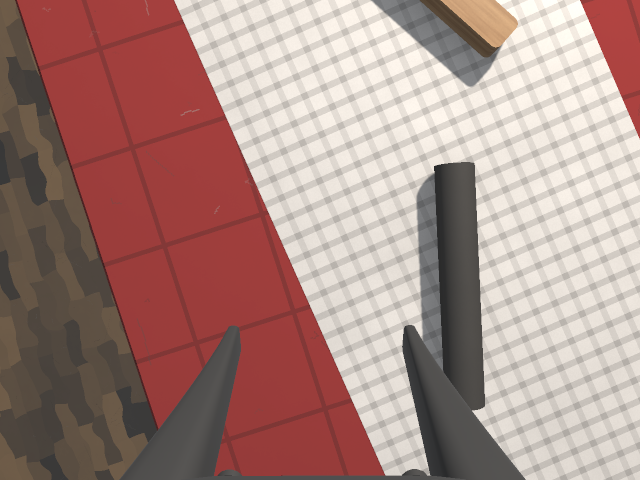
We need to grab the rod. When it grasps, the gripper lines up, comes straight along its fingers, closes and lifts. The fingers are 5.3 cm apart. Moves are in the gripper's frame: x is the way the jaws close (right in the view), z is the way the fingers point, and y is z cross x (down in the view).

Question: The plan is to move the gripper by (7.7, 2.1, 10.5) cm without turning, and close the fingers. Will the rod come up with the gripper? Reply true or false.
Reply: false

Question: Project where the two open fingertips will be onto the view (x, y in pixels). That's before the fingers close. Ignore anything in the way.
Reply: (416, 247) and (516, 247)

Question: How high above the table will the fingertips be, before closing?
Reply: 2.3 cm

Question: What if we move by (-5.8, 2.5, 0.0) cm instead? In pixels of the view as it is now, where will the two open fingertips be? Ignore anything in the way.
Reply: (79, 397) and (231, 396)
